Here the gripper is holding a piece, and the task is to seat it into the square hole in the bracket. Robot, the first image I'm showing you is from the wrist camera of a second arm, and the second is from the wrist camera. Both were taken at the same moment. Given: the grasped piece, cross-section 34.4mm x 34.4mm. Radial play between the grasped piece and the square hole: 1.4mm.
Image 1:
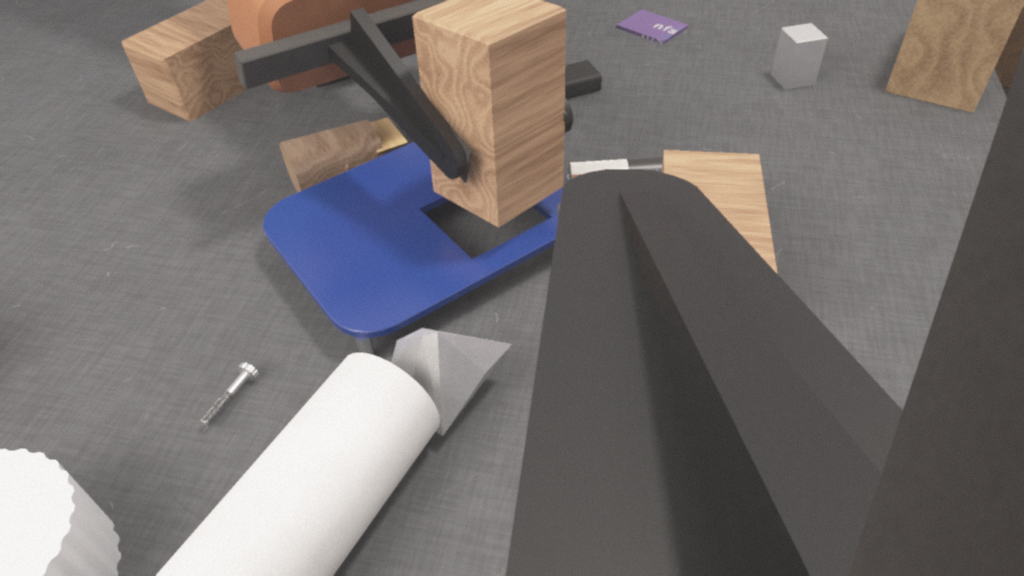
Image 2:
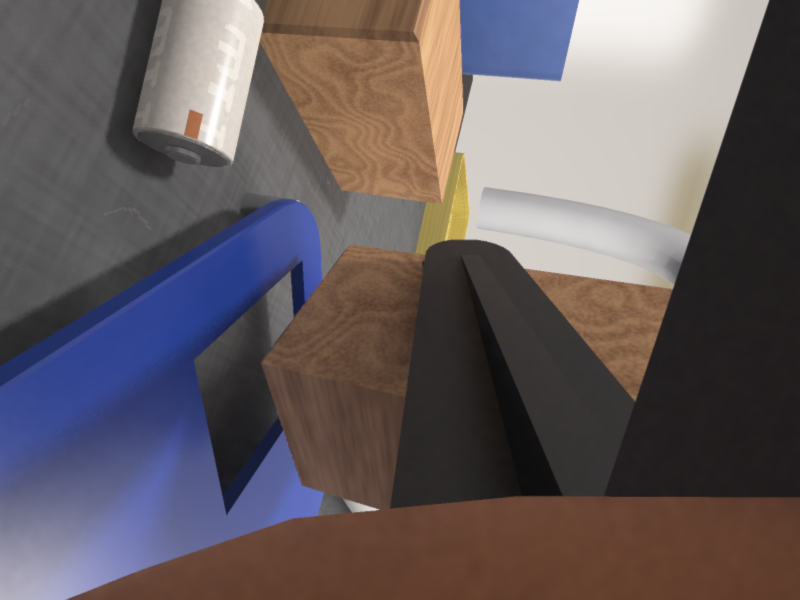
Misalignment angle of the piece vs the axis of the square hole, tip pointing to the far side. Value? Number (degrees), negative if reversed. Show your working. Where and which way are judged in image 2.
If it were straight, the piece would be seen about 71° from end-on
It's seen about 66° from end-on
Its rear end leans 71 - 66 = 5° to the near side, so its tip points to the far side
Answer: 5
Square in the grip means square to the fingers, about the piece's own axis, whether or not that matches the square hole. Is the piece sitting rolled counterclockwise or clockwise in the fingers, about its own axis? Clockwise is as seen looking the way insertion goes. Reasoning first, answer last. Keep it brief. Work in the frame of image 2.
Across its tip, its midline runs from (281, 425) to (352, 311)
Square in the fingers, that would run from (279, 414) to (353, 321)
So it's rolled about 10° counterclockwise
Answer: counterclockwise
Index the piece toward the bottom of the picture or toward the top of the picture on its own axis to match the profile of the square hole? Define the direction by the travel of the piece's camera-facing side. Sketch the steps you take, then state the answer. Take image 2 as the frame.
Across its tip, its midline runs from (281, 425) to (352, 311)
Matched to the square hole, that would run from (279, 414) to (353, 321)
So it's rolled about 10° toward the bottom of the picture
Answer: up
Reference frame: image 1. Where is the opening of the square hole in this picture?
(484, 212)
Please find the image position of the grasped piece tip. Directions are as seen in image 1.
(498, 191)
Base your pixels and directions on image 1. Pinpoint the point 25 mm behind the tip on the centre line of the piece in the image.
(495, 132)
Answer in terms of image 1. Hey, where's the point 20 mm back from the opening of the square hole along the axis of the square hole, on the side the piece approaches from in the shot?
(481, 170)
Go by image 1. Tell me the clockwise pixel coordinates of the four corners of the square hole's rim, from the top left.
(418, 208), (496, 171), (552, 217), (472, 259)
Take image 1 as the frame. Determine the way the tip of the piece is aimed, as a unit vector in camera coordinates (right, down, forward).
[0.04, 0.75, 0.66]
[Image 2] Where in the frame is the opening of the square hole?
(266, 379)
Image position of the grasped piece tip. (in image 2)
(321, 361)
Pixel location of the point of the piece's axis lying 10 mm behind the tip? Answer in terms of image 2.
(367, 371)
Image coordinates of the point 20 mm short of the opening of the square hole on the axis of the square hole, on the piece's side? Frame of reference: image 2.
(359, 402)
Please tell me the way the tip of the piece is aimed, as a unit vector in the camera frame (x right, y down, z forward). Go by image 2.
[-0.94, -0.16, 0.29]
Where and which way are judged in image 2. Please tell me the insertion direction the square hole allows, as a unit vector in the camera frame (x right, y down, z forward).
[-0.96, -0.18, 0.22]
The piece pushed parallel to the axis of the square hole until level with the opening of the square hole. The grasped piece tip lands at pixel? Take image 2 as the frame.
(274, 350)
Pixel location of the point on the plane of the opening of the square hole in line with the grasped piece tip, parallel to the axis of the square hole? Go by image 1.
(500, 212)
